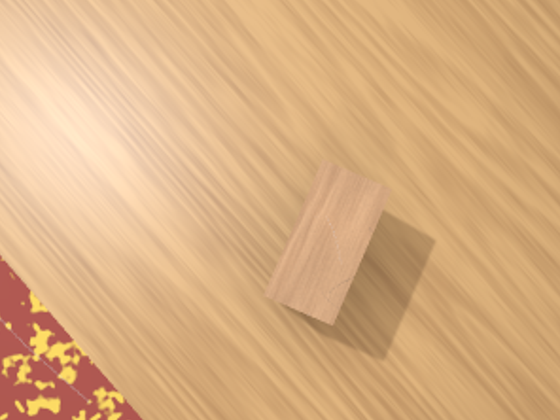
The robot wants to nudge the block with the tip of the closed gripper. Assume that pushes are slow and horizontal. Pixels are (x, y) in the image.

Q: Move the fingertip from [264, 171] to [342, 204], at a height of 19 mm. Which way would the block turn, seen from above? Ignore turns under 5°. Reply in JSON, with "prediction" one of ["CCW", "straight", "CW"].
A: {"prediction": "CW"}
